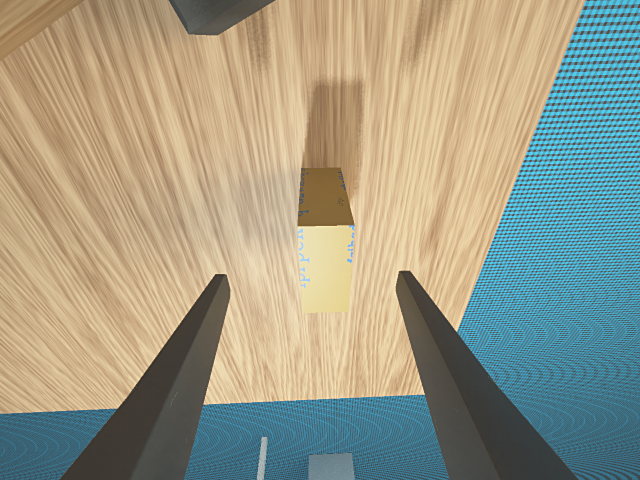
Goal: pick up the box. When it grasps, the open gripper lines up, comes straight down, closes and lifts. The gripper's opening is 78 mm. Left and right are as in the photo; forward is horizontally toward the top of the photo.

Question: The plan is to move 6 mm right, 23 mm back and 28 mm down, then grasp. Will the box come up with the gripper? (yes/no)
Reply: no
